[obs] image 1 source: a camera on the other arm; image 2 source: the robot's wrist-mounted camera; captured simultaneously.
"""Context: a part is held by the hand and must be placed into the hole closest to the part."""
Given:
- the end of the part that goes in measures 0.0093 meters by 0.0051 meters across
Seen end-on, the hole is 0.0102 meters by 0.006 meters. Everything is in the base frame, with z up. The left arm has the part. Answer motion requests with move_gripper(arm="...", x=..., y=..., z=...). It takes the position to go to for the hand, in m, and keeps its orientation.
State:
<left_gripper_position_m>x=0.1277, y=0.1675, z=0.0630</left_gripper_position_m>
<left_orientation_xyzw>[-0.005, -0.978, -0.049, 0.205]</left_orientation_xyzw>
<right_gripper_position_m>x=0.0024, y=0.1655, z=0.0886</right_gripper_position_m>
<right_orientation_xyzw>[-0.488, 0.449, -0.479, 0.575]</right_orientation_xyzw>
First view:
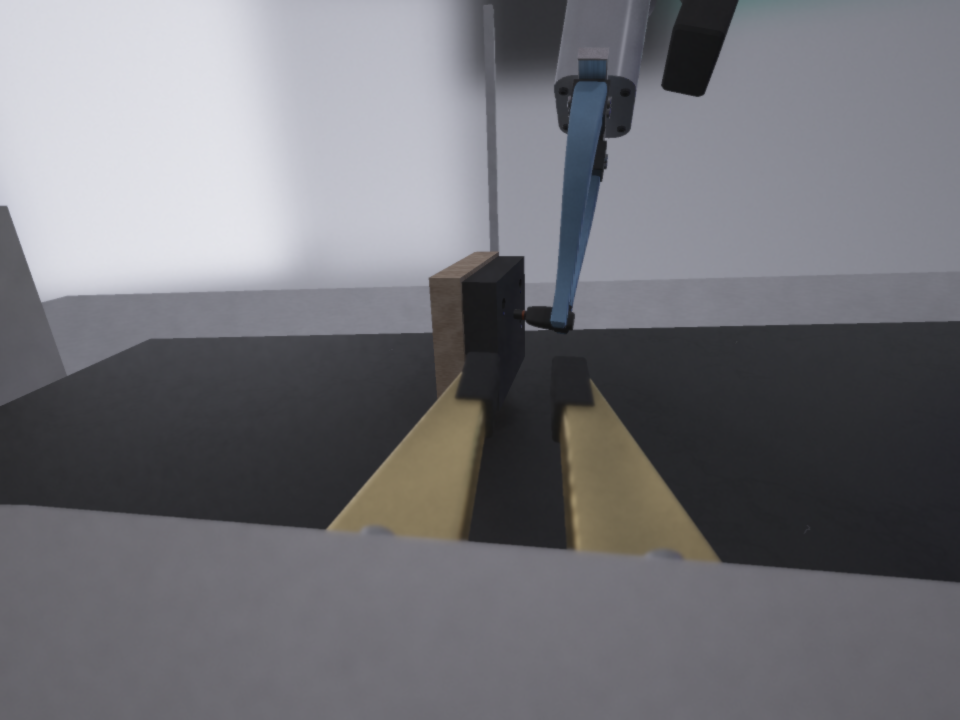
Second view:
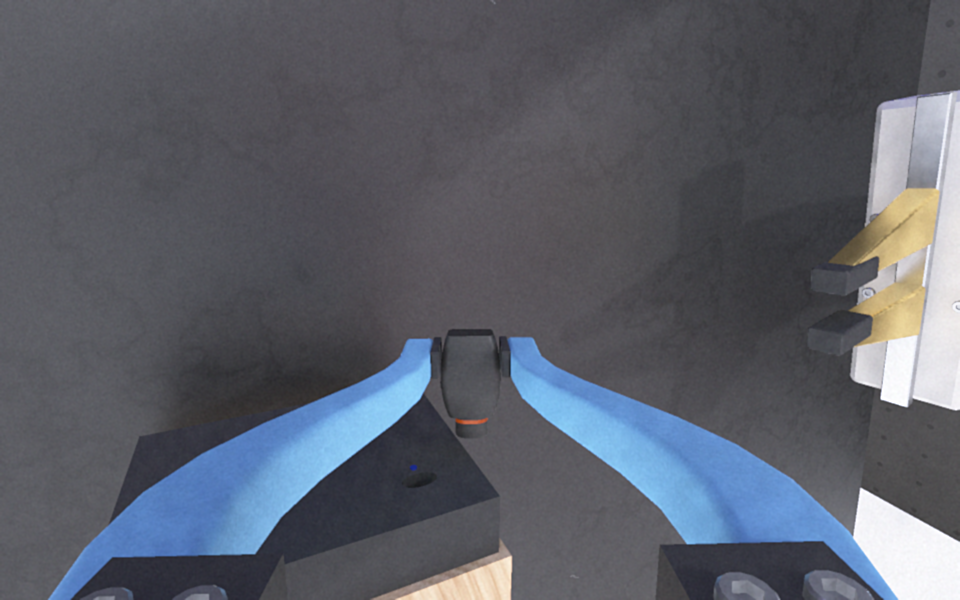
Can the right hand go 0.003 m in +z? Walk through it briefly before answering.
Now at x=0.0024, y=0.1655, z=0.0886
Move by x=0.0000, y=0.0000, z=0.0030
x: 0.0024 + 0.0000 = 0.0024
y: 0.1655 + 0.0000 = 0.1655
z: 0.0886 + 0.0030 = 0.0916
Answer: move_gripper(arm="right", x=0.0024, y=0.1655, z=0.0916)
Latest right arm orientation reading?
[-0.488, 0.449, -0.479, 0.575]
